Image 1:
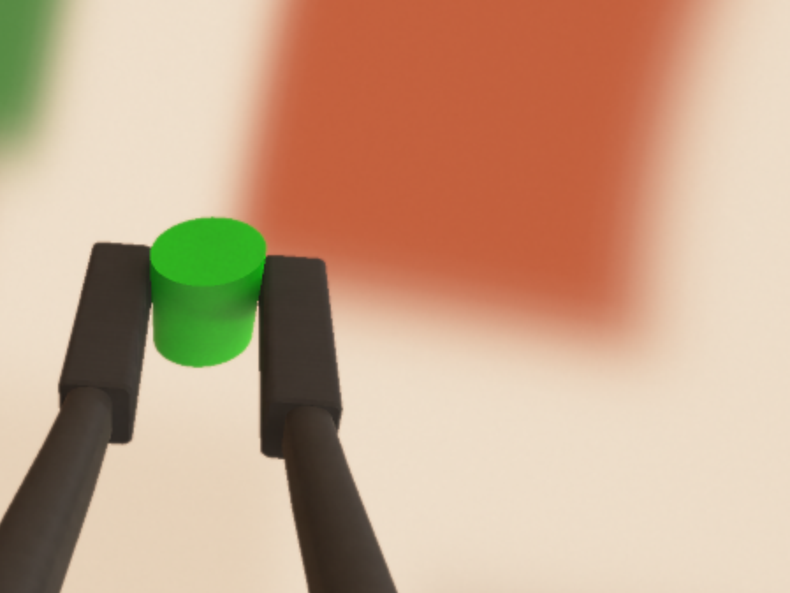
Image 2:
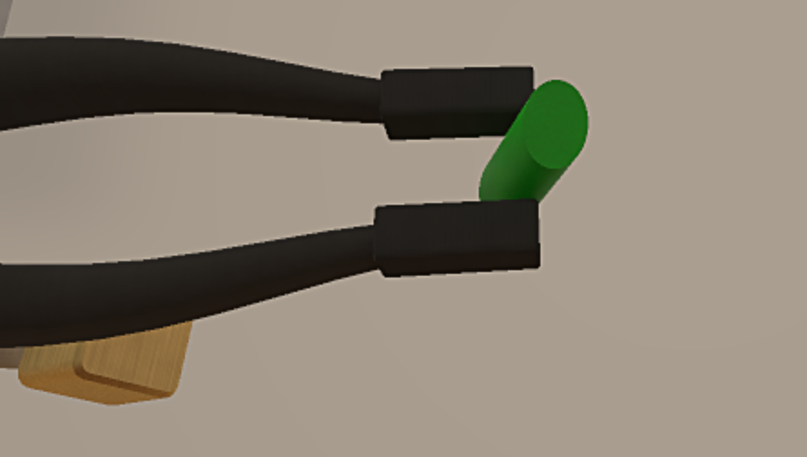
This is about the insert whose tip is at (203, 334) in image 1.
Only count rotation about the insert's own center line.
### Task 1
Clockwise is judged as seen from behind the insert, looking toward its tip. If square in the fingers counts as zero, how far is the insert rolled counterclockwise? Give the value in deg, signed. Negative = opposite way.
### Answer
12

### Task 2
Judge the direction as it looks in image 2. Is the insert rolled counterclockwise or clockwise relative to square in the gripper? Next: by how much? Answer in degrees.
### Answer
12° clockwise

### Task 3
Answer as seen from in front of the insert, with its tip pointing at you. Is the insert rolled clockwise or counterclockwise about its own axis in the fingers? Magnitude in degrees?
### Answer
12° clockwise

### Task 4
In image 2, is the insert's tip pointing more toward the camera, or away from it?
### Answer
Toward

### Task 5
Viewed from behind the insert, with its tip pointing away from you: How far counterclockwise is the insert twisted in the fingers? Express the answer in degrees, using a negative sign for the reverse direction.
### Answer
12

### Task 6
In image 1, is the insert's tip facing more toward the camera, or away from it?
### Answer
Away
